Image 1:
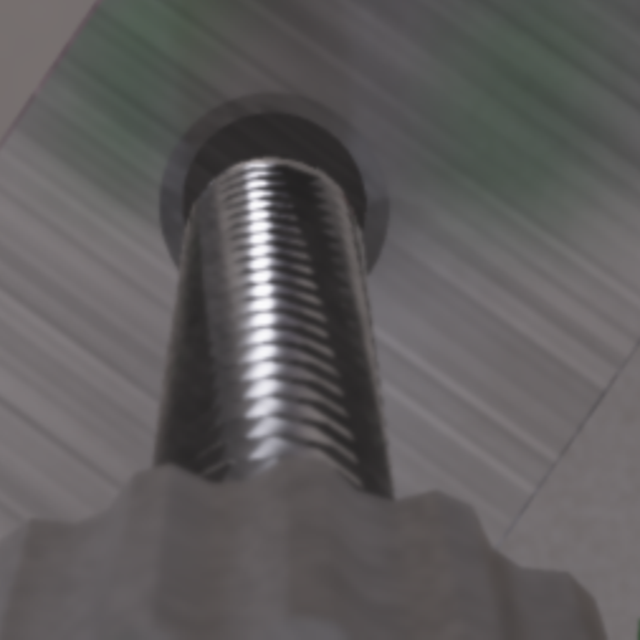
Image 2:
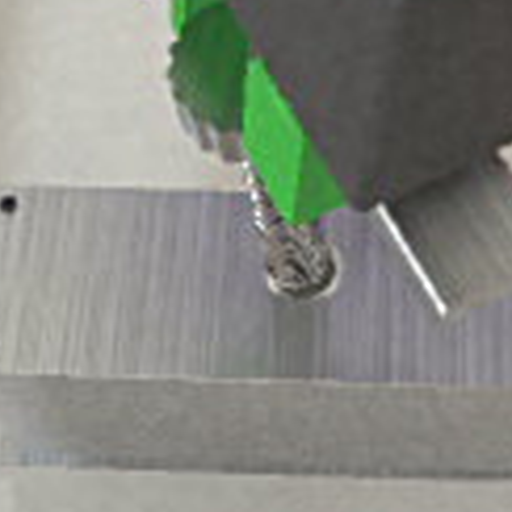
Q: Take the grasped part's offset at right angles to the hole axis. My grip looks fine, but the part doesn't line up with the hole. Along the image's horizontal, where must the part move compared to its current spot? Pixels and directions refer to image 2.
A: To the right of it.
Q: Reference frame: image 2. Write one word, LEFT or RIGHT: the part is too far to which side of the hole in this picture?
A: LEFT
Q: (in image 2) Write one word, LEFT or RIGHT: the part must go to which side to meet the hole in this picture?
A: RIGHT
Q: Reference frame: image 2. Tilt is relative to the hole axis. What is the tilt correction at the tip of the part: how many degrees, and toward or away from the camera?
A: 4° toward the camera
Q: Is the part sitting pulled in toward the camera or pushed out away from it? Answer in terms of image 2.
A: Pulled in toward the camera, 0.7 mm.
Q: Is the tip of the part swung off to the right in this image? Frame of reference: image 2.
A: Yes.
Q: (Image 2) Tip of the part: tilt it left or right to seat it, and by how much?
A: Left by 4°
